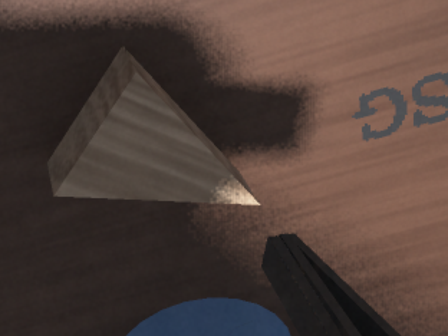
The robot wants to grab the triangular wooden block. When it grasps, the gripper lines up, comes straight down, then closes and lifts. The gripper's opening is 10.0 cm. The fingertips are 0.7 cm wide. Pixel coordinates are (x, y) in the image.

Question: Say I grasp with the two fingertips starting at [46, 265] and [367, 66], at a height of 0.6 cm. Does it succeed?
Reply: Yes.
